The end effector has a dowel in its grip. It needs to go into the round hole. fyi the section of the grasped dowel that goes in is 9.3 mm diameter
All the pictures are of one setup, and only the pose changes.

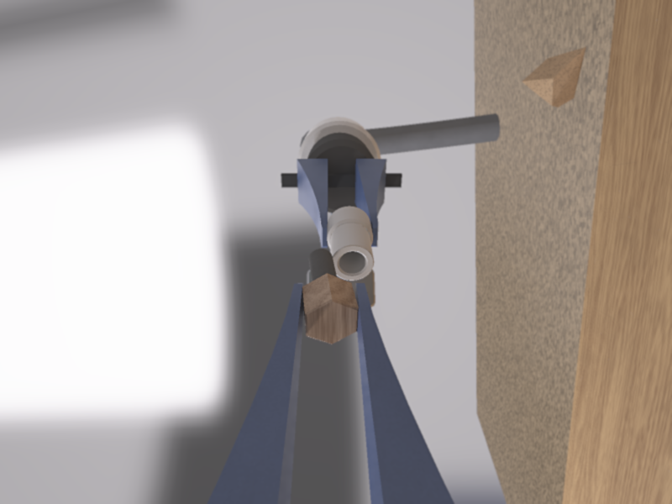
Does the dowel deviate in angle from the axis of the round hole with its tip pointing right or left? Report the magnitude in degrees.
7° left
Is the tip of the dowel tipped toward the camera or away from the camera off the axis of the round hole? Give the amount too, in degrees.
0°
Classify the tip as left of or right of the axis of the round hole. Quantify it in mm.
12.6 mm left
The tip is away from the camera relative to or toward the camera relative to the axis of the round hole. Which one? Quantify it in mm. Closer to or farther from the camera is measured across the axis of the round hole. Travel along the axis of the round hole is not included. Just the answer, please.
4.0 mm toward
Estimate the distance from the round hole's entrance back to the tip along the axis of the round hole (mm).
0.6

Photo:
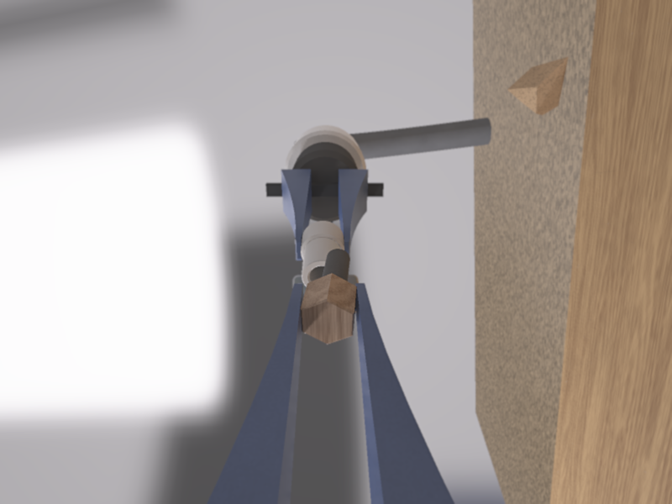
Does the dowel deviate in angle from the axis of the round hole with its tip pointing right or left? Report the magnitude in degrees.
7° right
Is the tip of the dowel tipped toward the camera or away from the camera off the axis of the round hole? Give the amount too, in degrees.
0°
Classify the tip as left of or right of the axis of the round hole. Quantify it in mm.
6.7 mm right
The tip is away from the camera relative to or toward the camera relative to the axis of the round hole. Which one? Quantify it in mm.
12.8 mm toward
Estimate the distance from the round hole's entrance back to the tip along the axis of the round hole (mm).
4.1

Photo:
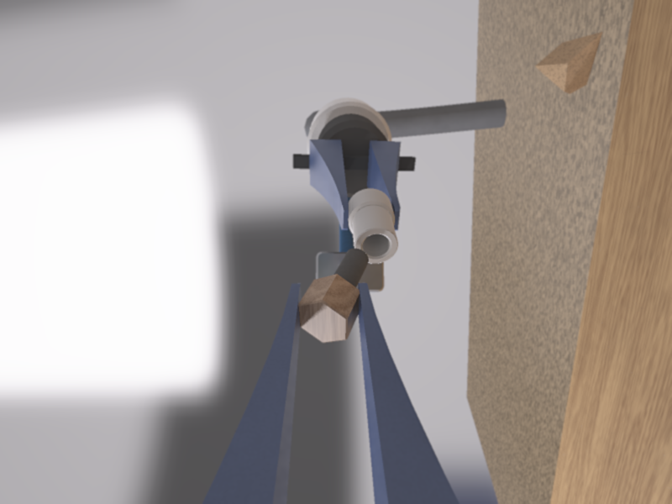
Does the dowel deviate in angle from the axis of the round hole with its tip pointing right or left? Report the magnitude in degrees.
21° right
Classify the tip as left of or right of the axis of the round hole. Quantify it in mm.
7.7 mm left
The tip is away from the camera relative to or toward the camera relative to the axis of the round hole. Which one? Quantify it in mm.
0.6 mm away
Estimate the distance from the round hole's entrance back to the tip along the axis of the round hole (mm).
4.2

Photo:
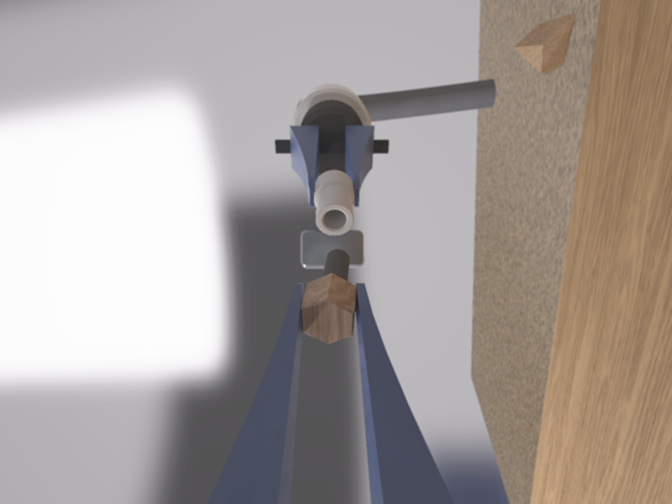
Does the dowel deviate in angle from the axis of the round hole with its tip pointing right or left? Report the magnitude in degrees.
7° right
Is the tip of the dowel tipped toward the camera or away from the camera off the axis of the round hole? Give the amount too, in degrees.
6° away
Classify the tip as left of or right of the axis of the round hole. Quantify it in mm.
1.0 mm right
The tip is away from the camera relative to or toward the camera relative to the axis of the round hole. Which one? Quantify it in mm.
1.2 mm toward
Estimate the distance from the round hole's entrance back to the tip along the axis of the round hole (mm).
29.2

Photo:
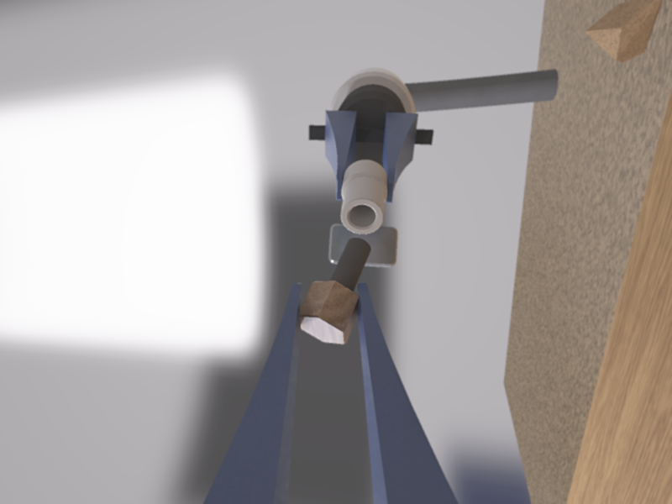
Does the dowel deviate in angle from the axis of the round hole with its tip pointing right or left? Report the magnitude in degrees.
16° right
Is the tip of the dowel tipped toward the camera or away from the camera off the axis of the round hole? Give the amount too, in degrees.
16° toward
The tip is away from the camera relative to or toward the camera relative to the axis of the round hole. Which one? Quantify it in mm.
2.4 mm away
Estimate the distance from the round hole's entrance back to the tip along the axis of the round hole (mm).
14.6

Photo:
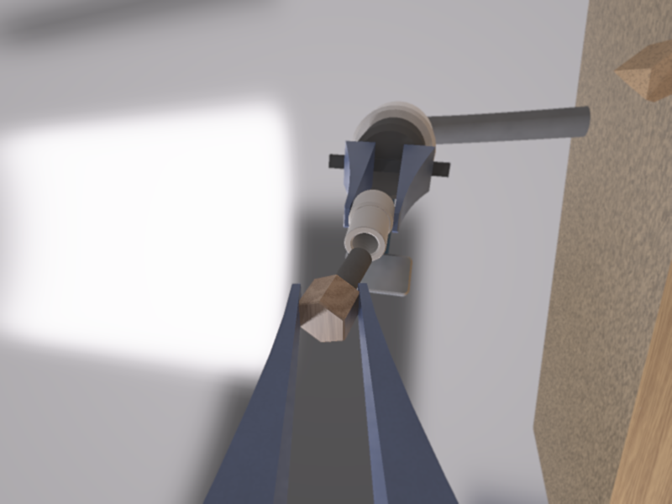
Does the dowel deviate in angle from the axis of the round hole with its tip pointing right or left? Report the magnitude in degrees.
12° right
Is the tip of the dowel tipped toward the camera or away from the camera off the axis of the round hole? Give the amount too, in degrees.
4° toward
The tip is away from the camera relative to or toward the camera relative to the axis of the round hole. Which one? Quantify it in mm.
1.8 mm toward
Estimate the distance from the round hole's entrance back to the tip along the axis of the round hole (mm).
10.7

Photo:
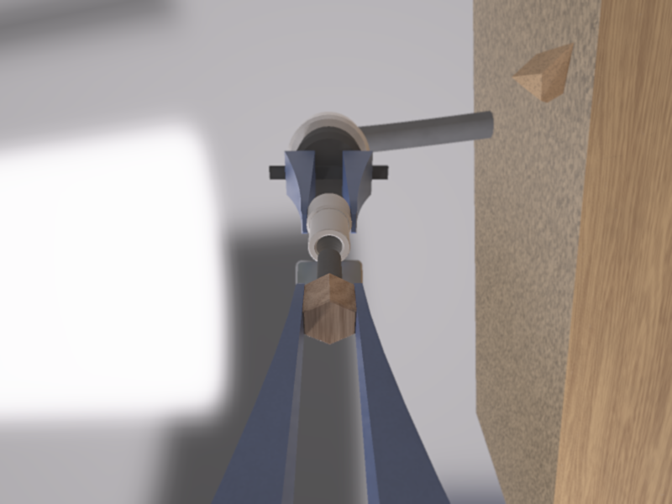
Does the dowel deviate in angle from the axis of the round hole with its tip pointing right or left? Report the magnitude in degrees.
0°
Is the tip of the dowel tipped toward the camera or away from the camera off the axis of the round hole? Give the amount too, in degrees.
0°
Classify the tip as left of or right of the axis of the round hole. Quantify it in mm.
0.0 mm
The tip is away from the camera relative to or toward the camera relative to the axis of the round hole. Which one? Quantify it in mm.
0.0 mm
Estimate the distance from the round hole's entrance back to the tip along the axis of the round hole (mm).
7.0

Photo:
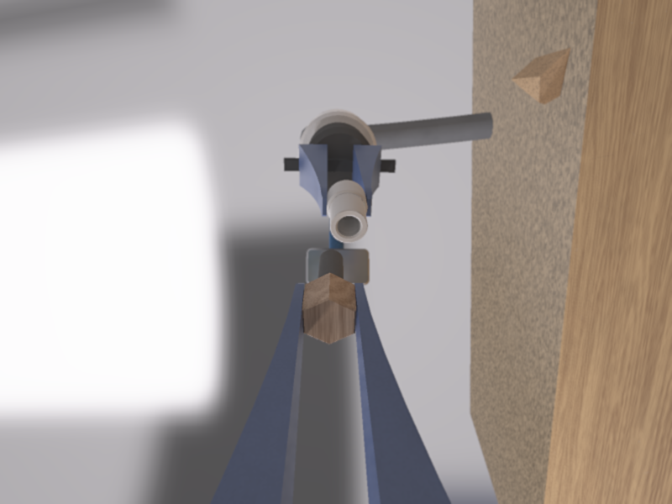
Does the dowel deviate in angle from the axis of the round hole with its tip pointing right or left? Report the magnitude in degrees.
1° right
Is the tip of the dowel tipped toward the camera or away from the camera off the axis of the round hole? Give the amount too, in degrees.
2° away
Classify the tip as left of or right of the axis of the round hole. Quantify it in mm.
8.1 mm left
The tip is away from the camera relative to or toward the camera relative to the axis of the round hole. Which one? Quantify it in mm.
1.3 mm toward
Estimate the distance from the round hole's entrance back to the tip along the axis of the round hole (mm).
27.1
